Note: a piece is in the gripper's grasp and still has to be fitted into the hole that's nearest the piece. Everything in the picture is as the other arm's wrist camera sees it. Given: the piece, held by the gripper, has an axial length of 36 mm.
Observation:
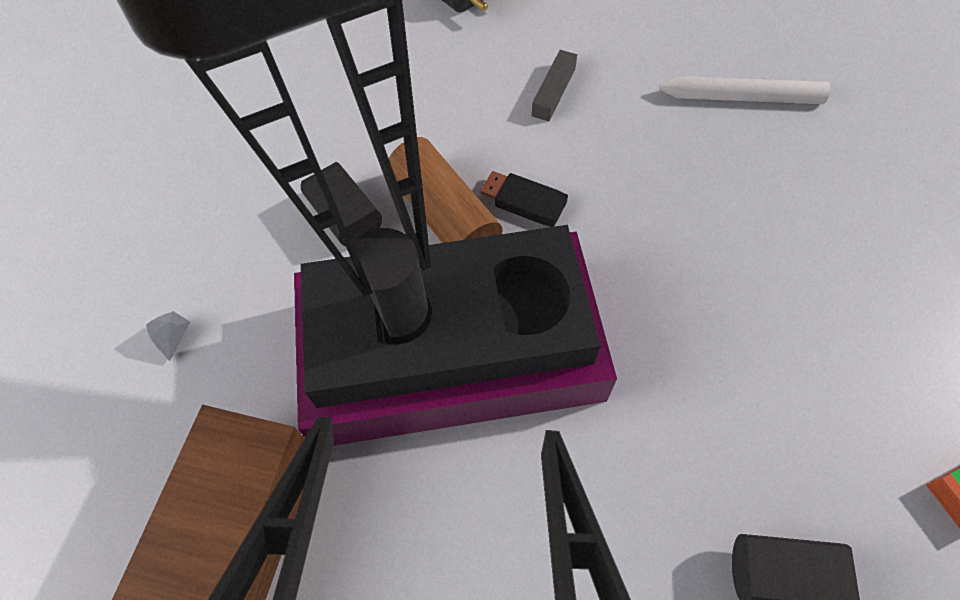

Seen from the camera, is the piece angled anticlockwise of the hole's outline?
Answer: Yes
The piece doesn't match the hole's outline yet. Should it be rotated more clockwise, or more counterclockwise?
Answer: It should be rotated more clockwise.
